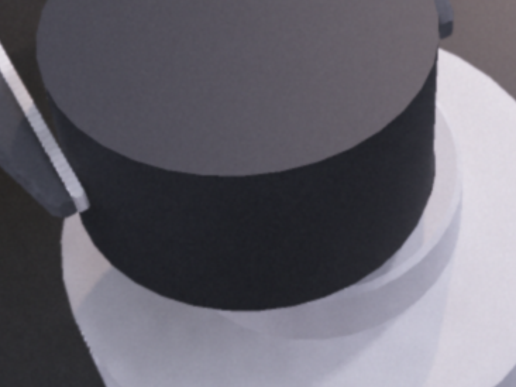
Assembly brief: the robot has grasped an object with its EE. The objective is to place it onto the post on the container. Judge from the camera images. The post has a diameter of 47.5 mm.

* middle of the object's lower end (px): [255, 167]
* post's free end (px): [310, 165]
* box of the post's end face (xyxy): [161, 50, 456, 293]
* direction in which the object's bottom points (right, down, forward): [-0.04, 0.62, 0.78]
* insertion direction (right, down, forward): [-0.02, 0.52, 0.85]
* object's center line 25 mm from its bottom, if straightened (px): [235, 62]
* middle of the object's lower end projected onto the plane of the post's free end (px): [259, 186]
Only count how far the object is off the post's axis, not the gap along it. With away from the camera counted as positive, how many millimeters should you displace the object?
2.5 mm
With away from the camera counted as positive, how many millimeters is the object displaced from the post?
-2.5 mm
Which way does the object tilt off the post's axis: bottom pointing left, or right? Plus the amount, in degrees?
left, 2.7°
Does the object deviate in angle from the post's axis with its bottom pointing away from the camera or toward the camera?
toward
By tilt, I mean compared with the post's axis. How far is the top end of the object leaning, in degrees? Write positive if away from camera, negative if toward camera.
+6.8°
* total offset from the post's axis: 8.5 mm
